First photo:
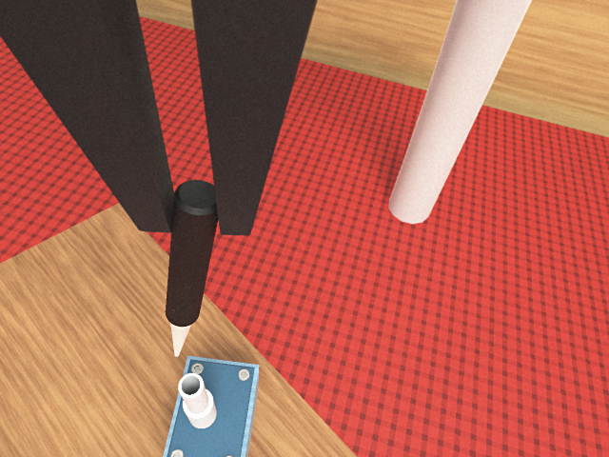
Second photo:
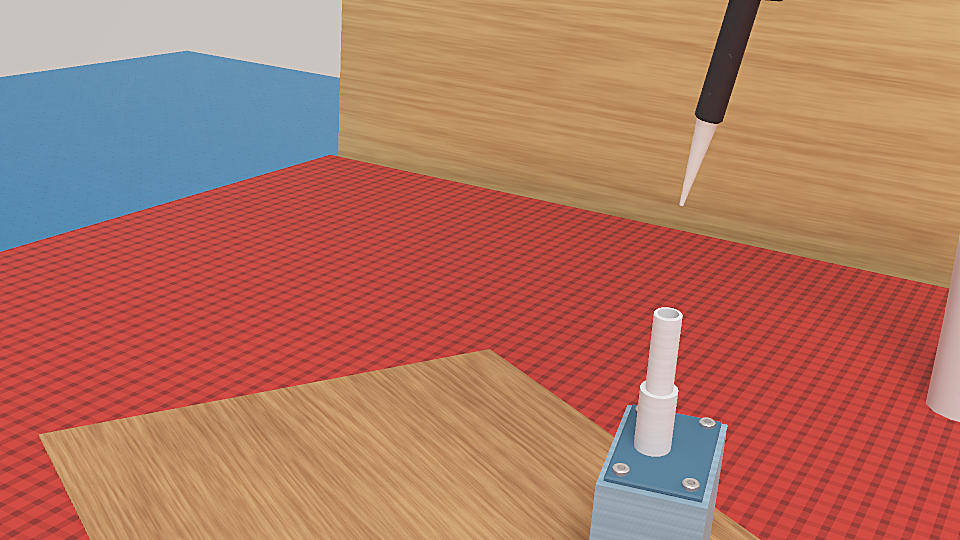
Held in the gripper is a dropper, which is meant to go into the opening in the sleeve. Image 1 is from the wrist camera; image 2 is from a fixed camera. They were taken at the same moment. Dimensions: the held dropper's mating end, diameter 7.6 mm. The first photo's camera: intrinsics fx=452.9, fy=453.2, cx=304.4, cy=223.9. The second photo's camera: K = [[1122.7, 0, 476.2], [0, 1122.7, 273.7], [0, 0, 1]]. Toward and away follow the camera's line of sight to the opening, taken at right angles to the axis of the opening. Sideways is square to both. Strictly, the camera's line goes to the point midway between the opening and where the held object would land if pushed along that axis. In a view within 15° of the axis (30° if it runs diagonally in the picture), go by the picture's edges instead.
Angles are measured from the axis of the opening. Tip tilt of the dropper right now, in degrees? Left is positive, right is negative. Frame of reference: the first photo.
+10.9°
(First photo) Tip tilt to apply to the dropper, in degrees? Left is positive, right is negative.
-10.9°
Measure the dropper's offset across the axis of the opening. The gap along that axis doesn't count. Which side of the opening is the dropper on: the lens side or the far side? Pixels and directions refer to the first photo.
the lens side
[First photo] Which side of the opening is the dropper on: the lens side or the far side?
the lens side
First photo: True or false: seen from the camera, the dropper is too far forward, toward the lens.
True
